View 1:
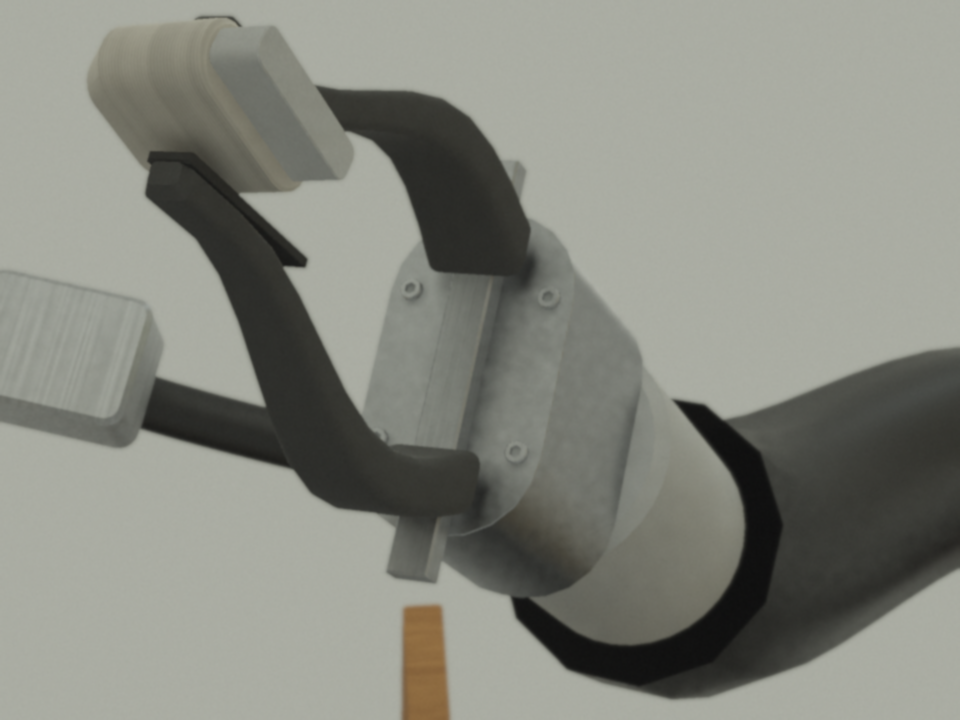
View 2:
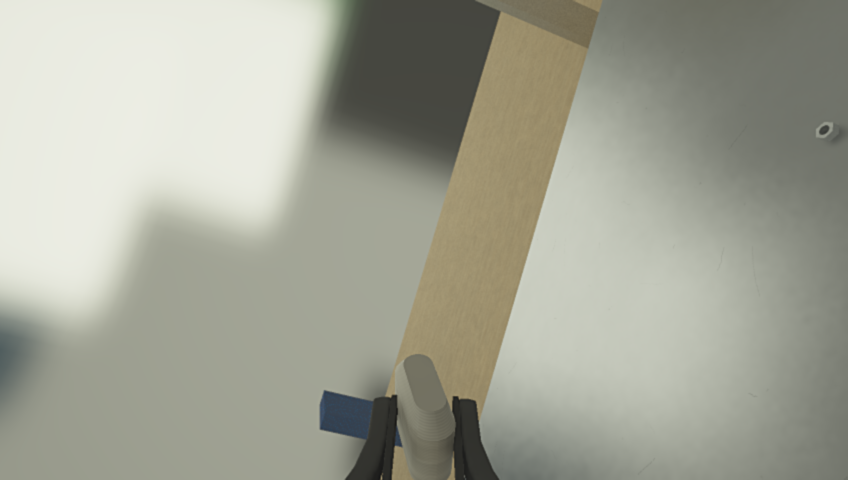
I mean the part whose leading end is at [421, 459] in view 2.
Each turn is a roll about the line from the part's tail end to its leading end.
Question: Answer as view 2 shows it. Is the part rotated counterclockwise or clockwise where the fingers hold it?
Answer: Counterclockwise
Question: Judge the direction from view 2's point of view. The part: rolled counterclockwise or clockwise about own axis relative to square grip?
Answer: Counterclockwise
